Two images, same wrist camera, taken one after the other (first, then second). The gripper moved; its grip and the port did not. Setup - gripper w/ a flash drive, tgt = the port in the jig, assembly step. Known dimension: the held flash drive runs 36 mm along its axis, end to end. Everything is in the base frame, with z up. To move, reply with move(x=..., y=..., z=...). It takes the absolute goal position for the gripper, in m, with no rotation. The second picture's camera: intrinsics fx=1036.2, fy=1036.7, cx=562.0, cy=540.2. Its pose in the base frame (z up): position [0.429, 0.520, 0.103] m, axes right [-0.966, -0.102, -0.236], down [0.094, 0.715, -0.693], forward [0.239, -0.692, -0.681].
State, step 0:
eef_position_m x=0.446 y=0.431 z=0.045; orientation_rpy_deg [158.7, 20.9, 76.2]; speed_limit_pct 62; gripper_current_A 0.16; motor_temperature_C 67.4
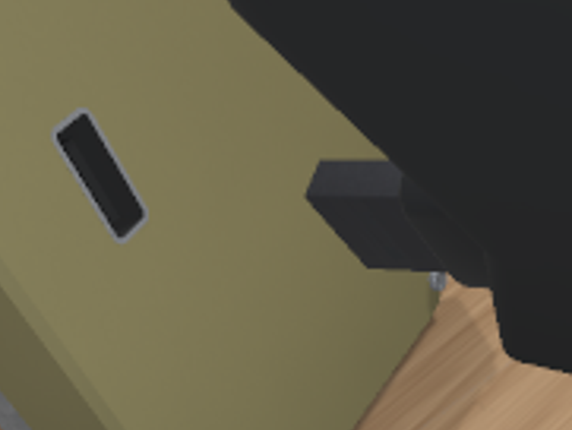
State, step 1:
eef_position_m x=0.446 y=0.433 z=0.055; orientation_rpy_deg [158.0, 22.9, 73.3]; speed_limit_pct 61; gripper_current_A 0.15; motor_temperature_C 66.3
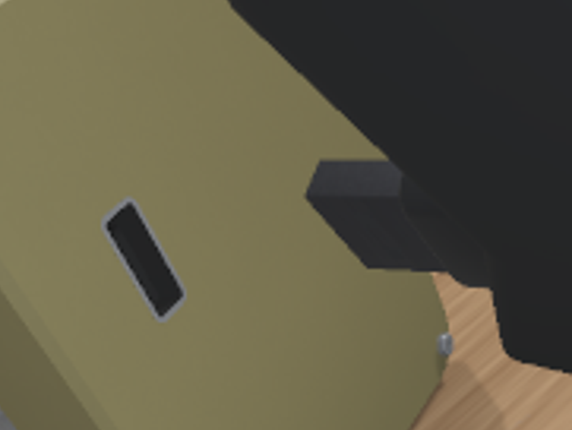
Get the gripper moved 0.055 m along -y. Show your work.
Now at x=0.446 y=0.433 z=0.055
Move by x=0.000 y=-0.055 z=0.000
x: 0.446 + 0.000 = 0.446
y: 0.433 - 0.055 = 0.378
z: 0.055 + 0.000 = 0.055
So: move(x=0.446, y=0.378, z=0.055)
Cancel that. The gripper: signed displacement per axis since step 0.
x=0.000 y=0.002 z=0.010
